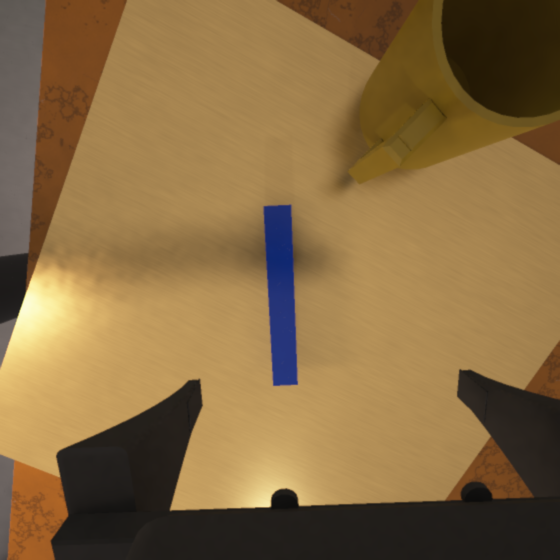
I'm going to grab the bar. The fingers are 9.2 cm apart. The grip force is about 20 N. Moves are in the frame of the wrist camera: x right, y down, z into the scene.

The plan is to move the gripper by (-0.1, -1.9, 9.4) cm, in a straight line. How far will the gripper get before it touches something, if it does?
All the way

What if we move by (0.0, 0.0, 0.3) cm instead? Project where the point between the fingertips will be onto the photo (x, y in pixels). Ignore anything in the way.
(328, 384)

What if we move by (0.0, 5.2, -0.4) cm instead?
(331, 541)

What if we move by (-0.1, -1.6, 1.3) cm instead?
(321, 336)

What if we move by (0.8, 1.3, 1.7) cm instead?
(341, 404)

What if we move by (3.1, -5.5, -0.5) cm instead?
(423, 231)

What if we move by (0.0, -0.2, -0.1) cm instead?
(330, 382)

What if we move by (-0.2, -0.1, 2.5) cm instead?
(314, 364)
